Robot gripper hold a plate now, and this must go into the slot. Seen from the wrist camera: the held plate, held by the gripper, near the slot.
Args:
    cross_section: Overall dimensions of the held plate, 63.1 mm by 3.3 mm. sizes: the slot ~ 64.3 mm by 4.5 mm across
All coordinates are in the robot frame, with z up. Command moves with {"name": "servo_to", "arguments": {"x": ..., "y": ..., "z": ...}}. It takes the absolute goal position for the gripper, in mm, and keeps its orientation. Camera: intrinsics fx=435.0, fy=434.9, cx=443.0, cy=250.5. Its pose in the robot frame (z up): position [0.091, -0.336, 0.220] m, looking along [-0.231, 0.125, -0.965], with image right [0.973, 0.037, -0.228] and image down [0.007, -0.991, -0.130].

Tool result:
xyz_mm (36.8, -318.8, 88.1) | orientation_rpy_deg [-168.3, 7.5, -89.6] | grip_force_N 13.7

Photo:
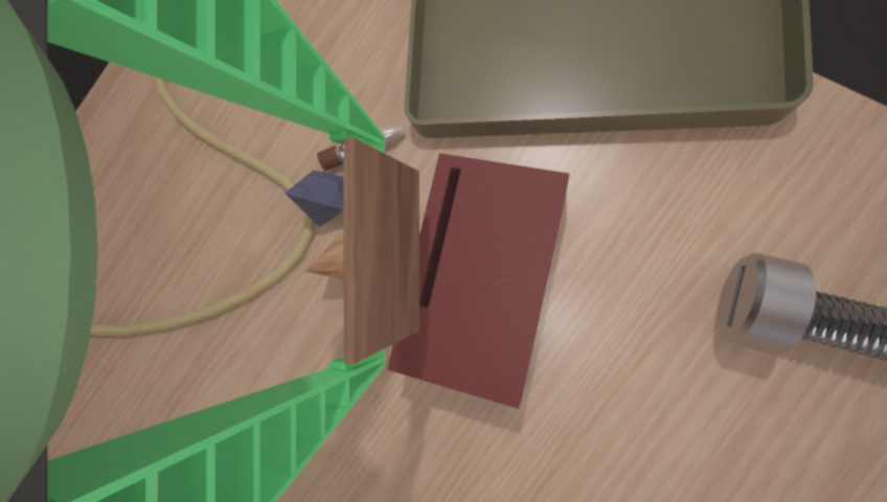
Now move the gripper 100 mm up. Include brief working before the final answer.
Now at (36.8, -318.8, 88.1)
Move by (0.0, 0.0, 100.0)
x: 36.8 + 0.0 = 36.8
y: -318.8 + 0.0 = -318.8
z: 88.1 + 100.0 = 188.1
Answer: {"name": "servo_to", "arguments": {"x": 36.8, "y": -318.8, "z": 188.1}}
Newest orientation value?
[-168.3, 7.5, -89.6]
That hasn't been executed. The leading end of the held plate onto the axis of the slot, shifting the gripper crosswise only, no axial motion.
{"name": "servo_to", "arguments": {"x": 40.5, "y": -309.2, "z": 88.1}}
